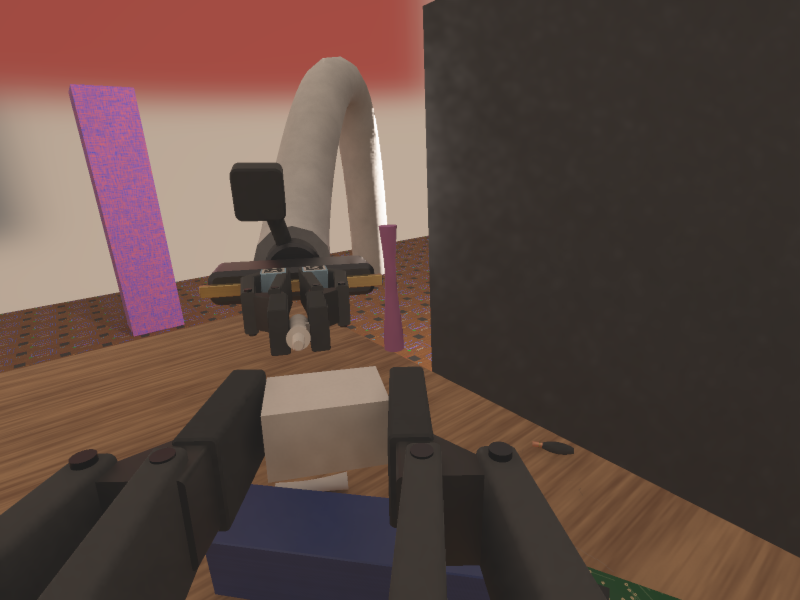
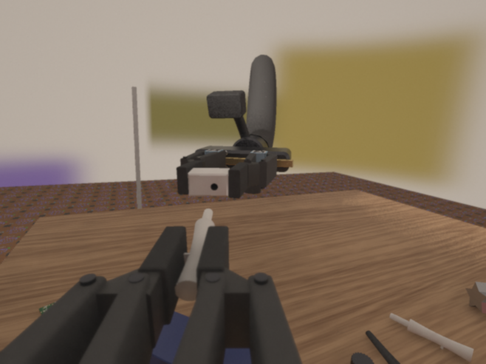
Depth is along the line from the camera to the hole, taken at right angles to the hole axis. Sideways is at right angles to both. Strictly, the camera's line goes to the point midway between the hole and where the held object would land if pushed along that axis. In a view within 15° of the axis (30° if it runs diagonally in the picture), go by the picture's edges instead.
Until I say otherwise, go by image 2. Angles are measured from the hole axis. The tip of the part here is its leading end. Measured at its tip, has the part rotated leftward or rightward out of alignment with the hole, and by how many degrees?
Leftward, 4.1°
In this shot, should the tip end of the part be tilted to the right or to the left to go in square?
It should be tilted to the right.
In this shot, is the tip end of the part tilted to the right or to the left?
It's tilted to the left.
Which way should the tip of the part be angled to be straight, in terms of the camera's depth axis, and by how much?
Away from the camera, 8.4°
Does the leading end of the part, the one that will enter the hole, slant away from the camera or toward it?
toward
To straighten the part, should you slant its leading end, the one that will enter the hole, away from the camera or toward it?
away
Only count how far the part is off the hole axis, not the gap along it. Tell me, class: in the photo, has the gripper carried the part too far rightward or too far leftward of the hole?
It has carried it too far rightward.
